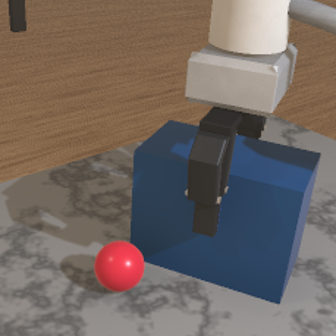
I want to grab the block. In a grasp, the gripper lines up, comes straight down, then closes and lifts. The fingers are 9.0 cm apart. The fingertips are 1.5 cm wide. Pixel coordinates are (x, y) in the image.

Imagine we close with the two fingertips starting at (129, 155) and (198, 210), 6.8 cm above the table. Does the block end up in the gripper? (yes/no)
no
